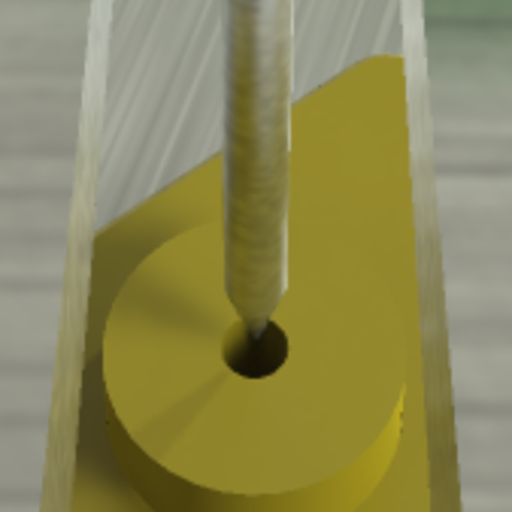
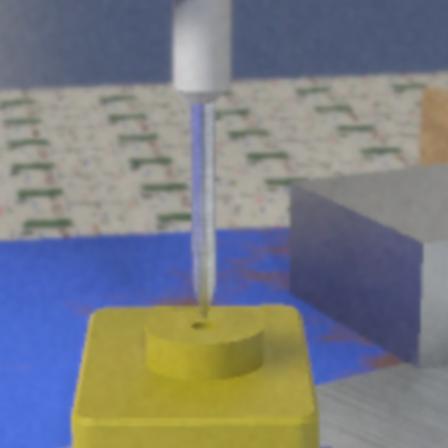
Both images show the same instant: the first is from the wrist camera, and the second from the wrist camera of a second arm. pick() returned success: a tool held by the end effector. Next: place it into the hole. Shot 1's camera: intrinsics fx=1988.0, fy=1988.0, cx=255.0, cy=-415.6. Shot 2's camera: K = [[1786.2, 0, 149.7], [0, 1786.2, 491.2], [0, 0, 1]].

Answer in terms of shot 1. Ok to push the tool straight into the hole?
Yes. It's lined up and straight, so slide it straight in.
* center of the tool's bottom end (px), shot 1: (254, 335)
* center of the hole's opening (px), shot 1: (254, 347)
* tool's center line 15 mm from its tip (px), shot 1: (256, 156)
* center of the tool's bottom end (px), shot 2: (204, 318)
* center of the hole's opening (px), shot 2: (204, 325)
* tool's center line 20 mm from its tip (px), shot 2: (203, 169)
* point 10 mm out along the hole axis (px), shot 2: (204, 252)
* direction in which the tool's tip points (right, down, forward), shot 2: [0.02, 0.92, 0.39]
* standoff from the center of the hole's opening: 1.1 mm
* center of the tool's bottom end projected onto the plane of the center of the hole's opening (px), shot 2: (204, 325)
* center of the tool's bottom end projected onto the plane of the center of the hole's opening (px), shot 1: (254, 347)
